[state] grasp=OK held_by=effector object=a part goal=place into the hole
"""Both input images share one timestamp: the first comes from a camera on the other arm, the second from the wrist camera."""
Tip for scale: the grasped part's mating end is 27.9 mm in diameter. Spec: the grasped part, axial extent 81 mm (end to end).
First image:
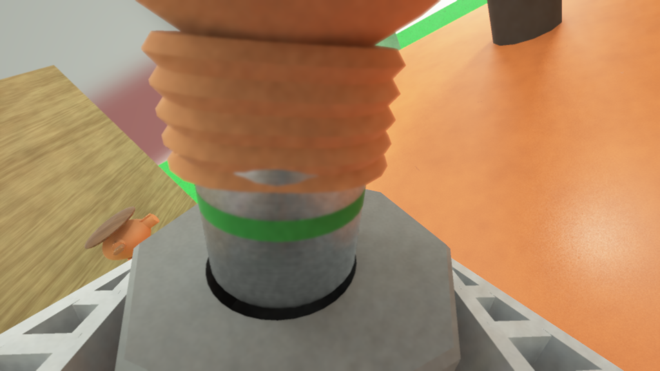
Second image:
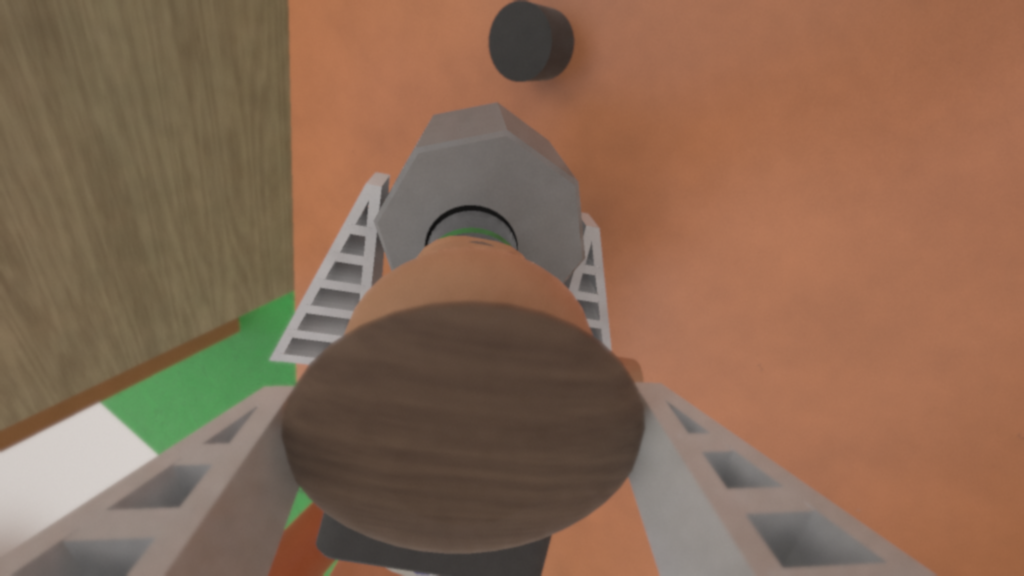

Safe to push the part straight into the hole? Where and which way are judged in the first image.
Yes. It's lined up and straight, so guide it straight in.

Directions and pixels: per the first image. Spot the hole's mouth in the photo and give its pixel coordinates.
(284,254)

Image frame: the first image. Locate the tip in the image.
(285,251)

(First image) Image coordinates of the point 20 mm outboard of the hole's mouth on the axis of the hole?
(282,165)

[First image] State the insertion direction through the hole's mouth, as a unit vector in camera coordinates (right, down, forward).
[-0.07, 0.88, 0.48]

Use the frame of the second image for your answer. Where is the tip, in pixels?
(472,251)

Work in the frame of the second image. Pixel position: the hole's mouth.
(471,249)

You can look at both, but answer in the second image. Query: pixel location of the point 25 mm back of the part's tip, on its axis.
(472,292)

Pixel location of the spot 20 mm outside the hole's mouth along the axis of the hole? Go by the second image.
(471,280)

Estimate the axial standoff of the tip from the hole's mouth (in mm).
1.0

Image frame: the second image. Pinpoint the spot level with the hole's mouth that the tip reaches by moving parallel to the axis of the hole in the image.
(472,250)

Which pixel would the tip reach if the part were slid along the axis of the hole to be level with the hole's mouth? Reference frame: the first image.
(285,255)
